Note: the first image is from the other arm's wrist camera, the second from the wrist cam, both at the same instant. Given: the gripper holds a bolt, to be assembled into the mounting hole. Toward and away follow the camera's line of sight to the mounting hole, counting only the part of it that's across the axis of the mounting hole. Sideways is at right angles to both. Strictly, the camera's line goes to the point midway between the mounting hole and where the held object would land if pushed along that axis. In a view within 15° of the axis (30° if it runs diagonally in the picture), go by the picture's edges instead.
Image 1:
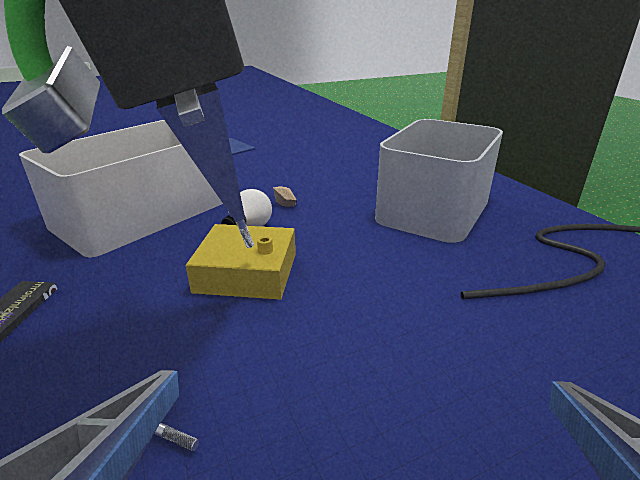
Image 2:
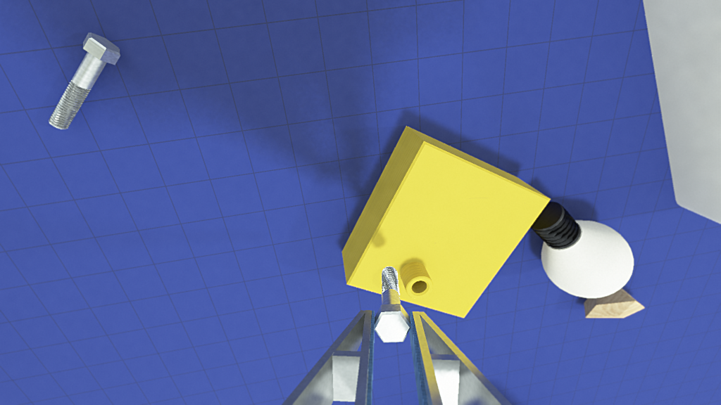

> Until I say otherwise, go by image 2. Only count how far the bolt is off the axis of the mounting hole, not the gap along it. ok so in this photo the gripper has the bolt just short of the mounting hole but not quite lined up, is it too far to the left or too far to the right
too far to the left

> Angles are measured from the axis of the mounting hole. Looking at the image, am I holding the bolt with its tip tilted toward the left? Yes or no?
No

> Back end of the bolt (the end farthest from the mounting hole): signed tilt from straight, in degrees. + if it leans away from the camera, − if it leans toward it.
-17°

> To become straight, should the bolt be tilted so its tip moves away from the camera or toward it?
It should be tilted so its tip moves toward the camera.

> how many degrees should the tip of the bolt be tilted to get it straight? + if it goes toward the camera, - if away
+17°

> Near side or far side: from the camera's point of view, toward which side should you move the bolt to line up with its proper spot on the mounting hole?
Far side
